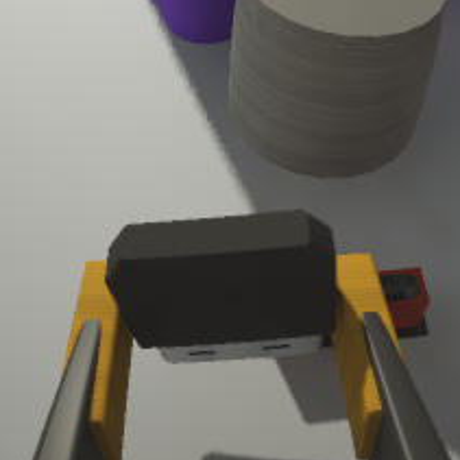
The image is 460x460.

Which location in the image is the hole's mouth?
[348, 292]
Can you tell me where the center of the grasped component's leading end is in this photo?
[240, 345]
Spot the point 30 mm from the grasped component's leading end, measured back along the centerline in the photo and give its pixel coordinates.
[221, 267]
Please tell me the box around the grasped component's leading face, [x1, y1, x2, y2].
[161, 324, 323, 364]
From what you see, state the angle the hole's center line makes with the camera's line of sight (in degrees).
30 deg
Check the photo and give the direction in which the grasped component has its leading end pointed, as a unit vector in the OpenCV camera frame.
[0.04, 0.75, 0.67]
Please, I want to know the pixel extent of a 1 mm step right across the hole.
4.3
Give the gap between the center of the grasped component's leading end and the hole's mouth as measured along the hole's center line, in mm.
2 mm
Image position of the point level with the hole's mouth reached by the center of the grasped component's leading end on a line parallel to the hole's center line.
[240, 349]
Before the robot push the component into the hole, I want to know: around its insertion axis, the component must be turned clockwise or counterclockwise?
Counterclockwise
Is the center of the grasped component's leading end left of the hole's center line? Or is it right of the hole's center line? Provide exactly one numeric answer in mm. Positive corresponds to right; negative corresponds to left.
-21
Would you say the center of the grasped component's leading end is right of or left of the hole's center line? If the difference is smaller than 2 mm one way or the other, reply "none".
left
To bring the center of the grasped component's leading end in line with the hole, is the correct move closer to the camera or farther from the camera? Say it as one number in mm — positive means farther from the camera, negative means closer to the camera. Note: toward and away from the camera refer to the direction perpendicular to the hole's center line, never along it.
18
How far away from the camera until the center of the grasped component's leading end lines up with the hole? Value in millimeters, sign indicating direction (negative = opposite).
18
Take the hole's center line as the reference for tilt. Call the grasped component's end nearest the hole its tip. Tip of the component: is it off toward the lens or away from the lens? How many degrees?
Toward the lens, 2°
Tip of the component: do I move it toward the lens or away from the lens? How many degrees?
Away from the lens, 2°
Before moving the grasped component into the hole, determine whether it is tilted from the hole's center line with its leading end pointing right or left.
right
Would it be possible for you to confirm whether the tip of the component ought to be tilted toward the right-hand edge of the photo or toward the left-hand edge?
It ought to be tilted toward the left-hand edge.
